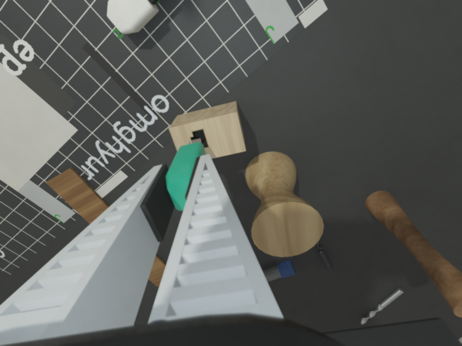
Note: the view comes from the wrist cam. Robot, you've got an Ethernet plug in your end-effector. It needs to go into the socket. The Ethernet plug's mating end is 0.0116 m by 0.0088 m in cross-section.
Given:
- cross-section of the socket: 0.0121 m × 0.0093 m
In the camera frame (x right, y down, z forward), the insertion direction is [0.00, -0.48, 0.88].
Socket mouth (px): [200, 139]
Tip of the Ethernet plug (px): [197, 148]
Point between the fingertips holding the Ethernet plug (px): [187, 176]
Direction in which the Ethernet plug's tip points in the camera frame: [0.00, -0.48, 0.88]
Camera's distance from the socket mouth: 15.8 cm
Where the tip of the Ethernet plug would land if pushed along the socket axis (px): [199, 143]
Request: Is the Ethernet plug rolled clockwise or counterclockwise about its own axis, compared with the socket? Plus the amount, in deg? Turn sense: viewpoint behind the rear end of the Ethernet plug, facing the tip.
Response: 0 deg
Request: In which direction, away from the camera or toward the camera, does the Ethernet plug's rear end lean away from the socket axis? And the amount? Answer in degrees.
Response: 0 deg
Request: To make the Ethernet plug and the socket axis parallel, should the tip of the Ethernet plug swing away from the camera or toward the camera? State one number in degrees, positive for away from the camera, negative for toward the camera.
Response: 0
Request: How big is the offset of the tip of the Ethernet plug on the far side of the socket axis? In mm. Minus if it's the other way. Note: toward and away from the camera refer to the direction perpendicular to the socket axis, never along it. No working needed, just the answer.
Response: 3
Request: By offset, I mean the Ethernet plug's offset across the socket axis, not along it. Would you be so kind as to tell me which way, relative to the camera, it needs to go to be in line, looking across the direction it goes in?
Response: Toward the camera
